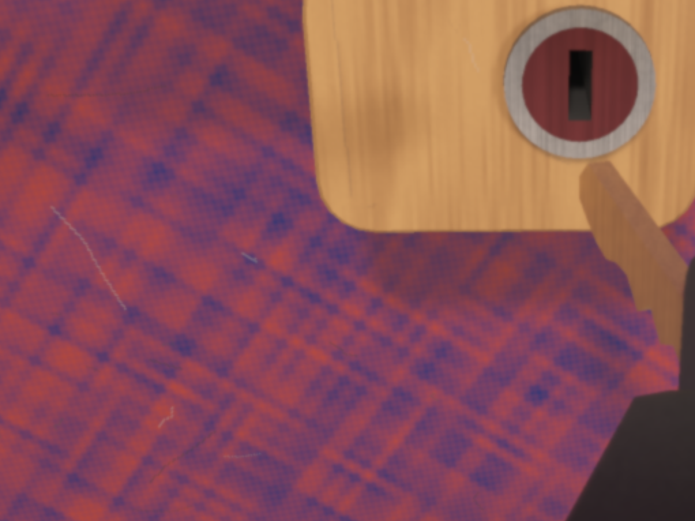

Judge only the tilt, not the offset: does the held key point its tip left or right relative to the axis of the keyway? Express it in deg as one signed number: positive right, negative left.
-13
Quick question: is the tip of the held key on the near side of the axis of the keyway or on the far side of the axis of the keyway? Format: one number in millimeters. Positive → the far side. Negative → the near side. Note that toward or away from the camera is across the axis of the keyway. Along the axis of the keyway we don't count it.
3.5
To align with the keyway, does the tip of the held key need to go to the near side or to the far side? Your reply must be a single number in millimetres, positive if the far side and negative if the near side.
-3.5
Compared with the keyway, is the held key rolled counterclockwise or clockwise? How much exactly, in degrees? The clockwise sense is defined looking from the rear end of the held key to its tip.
2° counterclockwise
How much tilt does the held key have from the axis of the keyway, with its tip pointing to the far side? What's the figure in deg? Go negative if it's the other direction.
-8
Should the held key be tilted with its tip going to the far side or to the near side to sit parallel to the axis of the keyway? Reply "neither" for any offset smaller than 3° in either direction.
far side
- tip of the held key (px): [589, 185]
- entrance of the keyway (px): [580, 85]
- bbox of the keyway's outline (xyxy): [568, 49, 592, 120]
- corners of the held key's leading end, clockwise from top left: [578, 176], [600, 173], [600, 194], [578, 197]
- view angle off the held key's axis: 32°
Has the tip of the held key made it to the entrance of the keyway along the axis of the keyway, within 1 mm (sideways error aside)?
no
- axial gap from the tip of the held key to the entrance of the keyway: 24.3 mm
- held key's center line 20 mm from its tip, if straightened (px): [603, 261]
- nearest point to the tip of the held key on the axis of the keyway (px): [593, 153]
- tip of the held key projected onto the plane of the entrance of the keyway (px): [577, 114]
